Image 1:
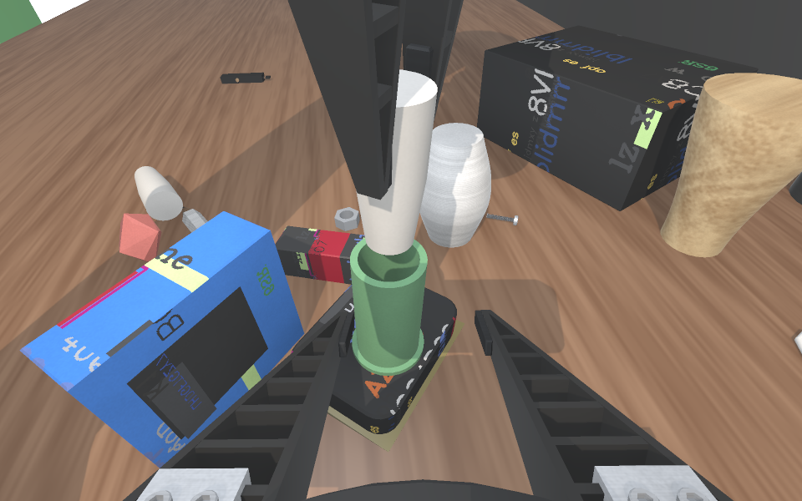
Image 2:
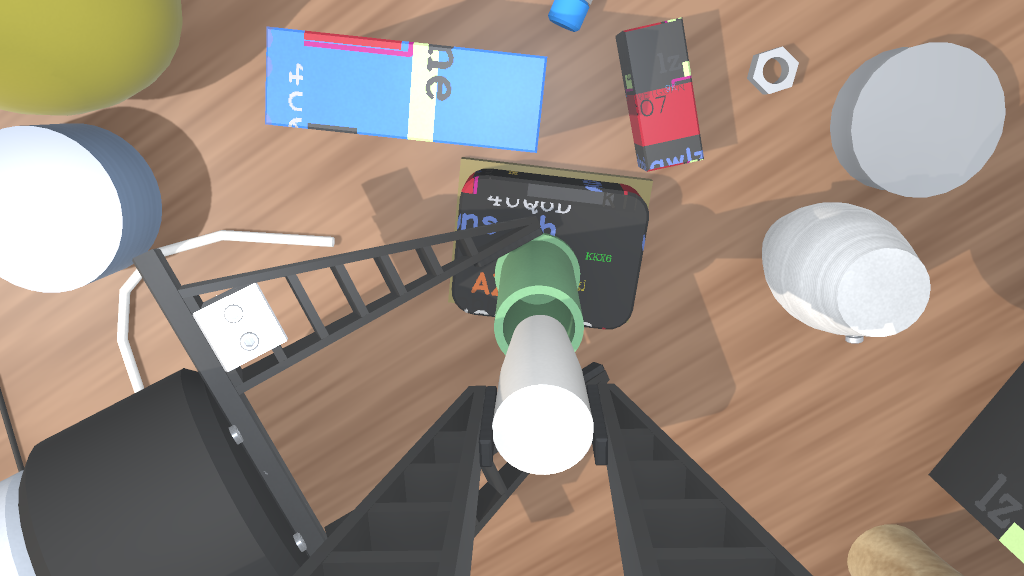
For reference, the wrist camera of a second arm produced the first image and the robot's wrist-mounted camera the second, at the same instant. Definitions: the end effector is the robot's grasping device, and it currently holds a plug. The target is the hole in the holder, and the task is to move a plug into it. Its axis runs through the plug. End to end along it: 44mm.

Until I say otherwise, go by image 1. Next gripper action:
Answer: It's lined up and straight, so push it straight in.
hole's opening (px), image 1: x=388, y=258
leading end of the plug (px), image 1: x=389, y=238
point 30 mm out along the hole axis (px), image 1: x=389, y=175
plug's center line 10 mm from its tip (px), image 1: x=389, y=211
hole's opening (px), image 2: x=538, y=328
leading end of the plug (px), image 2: x=540, y=340
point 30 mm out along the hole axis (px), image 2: x=540, y=378
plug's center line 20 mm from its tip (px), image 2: x=541, y=375
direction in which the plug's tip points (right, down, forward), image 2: [0.02, -0.31, 0.95]
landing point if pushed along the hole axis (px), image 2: x=539, y=328
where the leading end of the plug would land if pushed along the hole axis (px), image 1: x=389, y=257
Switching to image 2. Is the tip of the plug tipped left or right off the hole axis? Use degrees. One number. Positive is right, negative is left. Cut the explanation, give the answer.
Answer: 0.0
